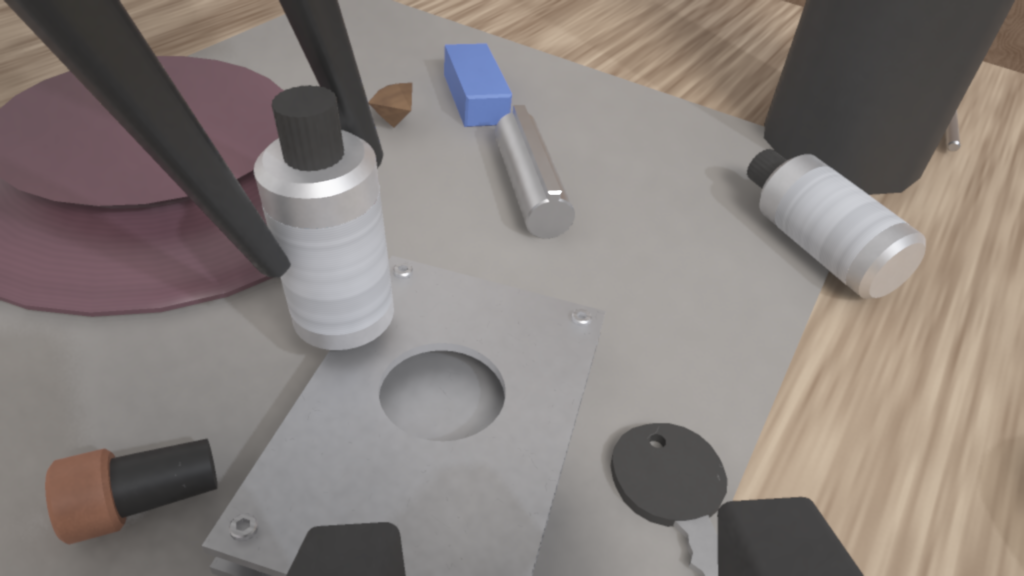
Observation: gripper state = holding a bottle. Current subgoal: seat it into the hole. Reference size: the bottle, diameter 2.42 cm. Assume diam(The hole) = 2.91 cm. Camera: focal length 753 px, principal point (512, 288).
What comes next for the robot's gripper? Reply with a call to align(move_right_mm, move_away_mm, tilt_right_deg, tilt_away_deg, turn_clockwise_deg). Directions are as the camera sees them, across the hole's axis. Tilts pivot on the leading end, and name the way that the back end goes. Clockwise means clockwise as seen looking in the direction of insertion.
align(22.5, -22.0, 4, 1, 0)
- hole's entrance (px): (442, 389)
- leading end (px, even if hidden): (344, 318)
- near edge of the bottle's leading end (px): (343, 349)
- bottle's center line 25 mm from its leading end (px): (330, 239)
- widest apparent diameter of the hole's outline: 127 px
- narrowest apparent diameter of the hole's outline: 98 px
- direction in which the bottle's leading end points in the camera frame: [-0.02, 0.73, 0.69]
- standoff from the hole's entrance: 2 mm
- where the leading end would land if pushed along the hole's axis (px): (345, 324)
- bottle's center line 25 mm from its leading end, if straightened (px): (337, 238)
